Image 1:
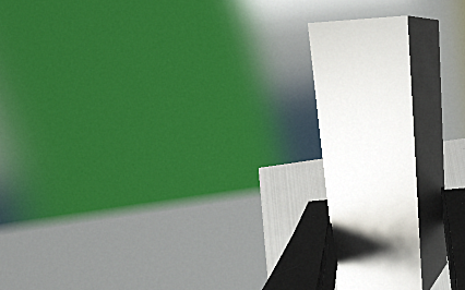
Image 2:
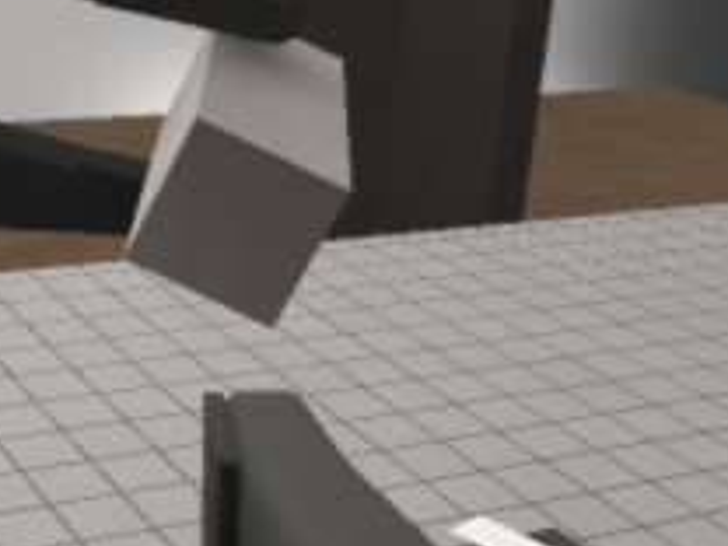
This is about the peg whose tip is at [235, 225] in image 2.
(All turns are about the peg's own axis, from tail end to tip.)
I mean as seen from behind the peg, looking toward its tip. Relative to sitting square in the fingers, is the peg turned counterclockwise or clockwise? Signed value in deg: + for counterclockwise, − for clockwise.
19
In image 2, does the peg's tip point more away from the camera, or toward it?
Toward
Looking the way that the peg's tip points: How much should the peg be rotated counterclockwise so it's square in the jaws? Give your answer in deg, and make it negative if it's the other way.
-19
